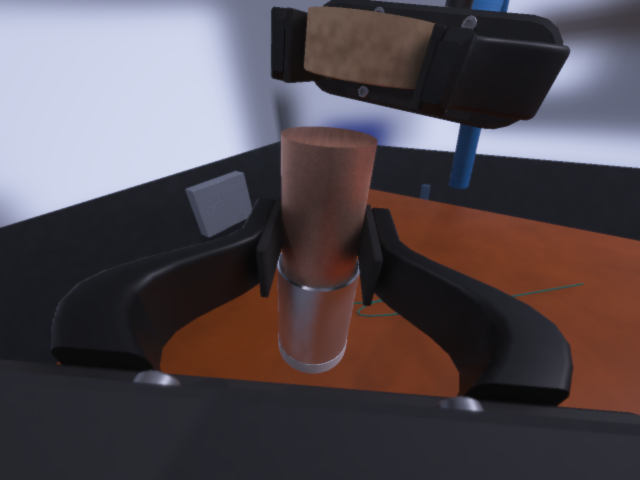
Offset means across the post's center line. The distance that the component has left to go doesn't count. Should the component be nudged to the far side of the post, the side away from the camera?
No
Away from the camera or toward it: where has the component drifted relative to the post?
Away from it
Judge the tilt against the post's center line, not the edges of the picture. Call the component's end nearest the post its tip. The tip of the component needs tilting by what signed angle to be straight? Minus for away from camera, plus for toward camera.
+4°
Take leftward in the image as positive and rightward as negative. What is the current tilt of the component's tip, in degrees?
4°
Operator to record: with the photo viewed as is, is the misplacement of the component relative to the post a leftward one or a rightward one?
Rightward
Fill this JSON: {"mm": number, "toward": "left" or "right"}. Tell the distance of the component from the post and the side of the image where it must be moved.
{"mm": 7.6, "toward": "left"}
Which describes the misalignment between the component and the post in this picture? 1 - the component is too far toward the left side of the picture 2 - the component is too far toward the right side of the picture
2
